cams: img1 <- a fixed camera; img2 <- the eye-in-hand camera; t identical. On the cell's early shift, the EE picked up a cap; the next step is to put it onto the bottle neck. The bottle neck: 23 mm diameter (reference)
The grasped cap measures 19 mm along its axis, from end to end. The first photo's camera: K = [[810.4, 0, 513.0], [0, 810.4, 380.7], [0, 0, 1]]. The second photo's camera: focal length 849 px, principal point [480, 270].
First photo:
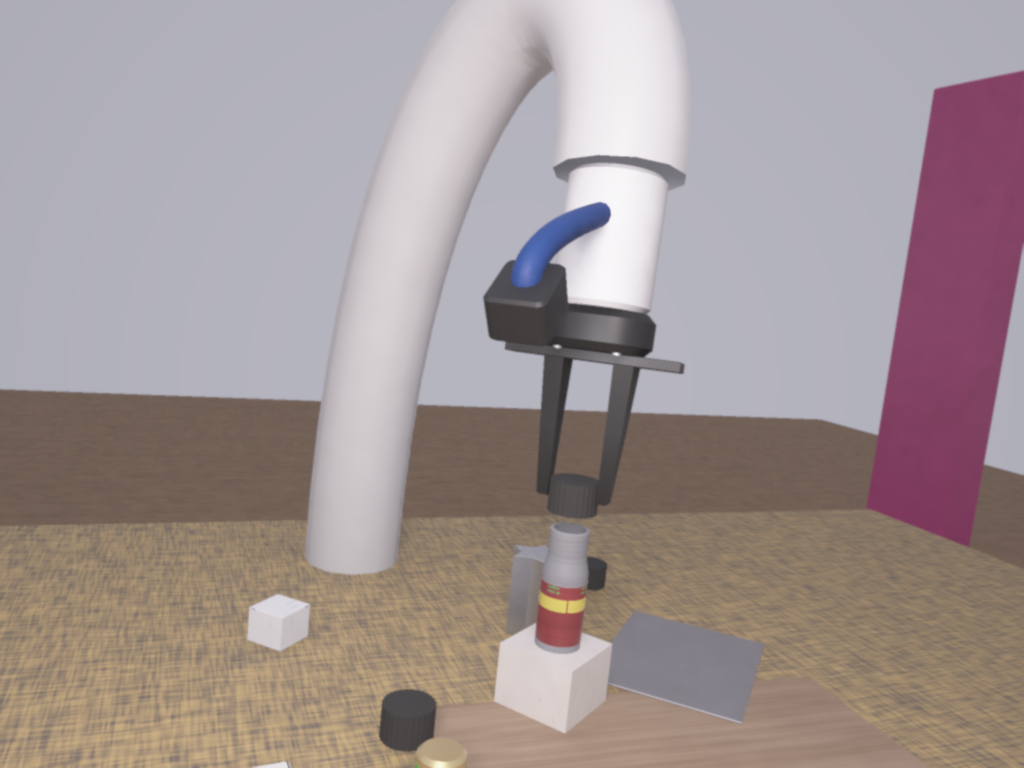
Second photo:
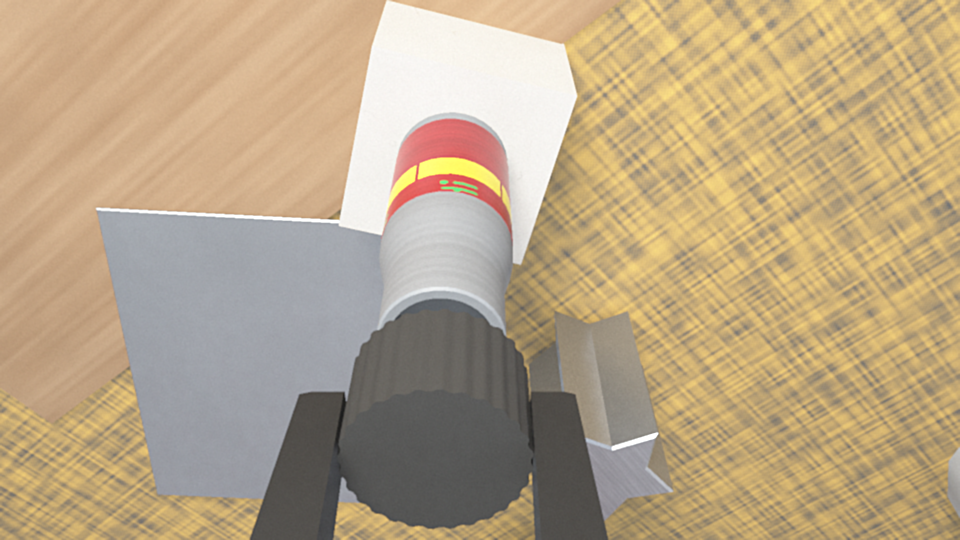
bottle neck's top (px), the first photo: [570, 528]
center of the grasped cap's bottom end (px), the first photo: [571, 511]
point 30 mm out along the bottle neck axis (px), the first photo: [576, 478]
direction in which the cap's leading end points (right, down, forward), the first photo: [-0.10, 0.99, 0.13]
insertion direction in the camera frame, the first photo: [-0.10, 0.99, 0.13]
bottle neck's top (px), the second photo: [441, 341]
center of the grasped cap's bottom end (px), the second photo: [440, 379]
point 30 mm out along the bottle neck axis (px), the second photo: [433, 468]
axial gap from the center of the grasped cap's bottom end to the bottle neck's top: 10.4 mm
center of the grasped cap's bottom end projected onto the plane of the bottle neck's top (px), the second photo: [442, 340]
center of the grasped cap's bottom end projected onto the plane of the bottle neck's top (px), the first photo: [569, 528]
